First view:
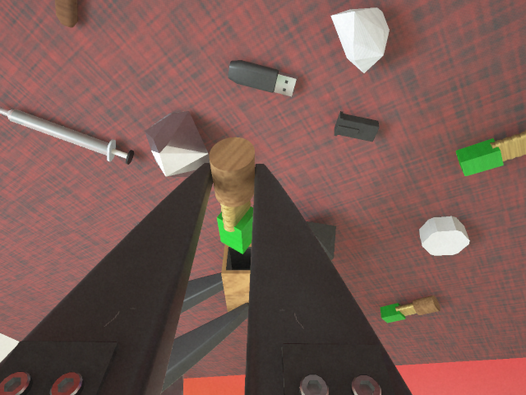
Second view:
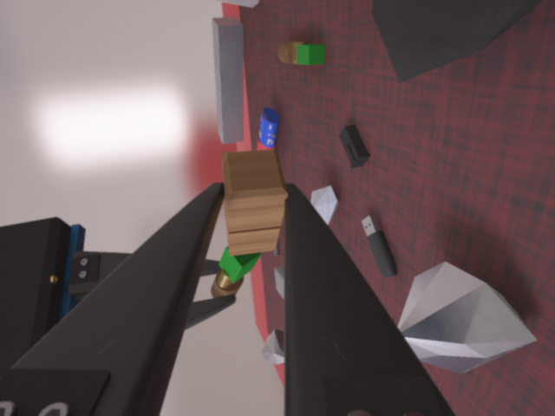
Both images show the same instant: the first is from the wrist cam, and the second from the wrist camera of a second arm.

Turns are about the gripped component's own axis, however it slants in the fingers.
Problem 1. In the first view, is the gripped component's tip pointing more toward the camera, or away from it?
away
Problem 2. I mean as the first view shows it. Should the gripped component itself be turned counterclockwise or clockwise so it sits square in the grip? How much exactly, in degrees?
counterclockwise, 31.3°
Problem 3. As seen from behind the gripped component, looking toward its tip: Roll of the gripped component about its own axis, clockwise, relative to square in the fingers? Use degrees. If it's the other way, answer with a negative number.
+31.3
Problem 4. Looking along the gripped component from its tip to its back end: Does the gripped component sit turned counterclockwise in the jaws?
yes
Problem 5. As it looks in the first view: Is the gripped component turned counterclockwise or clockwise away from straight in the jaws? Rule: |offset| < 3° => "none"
clockwise
